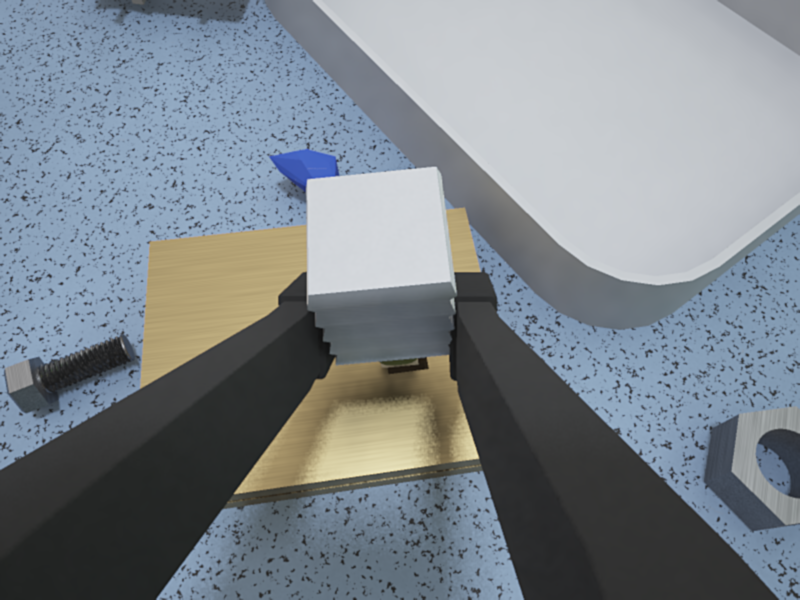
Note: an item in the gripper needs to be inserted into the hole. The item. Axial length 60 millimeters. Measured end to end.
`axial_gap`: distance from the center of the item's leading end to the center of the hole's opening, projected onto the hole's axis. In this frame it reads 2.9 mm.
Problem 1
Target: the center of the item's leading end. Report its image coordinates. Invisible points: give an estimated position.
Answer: (399, 359)

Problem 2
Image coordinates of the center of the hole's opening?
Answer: (407, 363)

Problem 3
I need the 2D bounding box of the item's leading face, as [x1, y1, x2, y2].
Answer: [382, 352, 417, 367]

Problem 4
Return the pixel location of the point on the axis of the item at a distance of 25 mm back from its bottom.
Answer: (392, 319)

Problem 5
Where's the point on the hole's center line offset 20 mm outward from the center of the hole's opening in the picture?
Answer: (410, 328)

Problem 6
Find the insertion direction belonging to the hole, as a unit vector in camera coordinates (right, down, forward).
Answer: [-0.02, 0.46, 0.89]

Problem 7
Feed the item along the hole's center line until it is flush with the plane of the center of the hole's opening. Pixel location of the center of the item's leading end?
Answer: (399, 364)

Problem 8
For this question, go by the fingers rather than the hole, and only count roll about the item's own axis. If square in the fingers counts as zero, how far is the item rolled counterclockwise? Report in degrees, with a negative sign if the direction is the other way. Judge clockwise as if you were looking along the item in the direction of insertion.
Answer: 6.2

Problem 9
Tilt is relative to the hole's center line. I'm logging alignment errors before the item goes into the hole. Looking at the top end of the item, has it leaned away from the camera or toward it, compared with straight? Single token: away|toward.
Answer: toward

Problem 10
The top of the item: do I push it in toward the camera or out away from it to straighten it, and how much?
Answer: Out away from the camera, 3.2 degrees
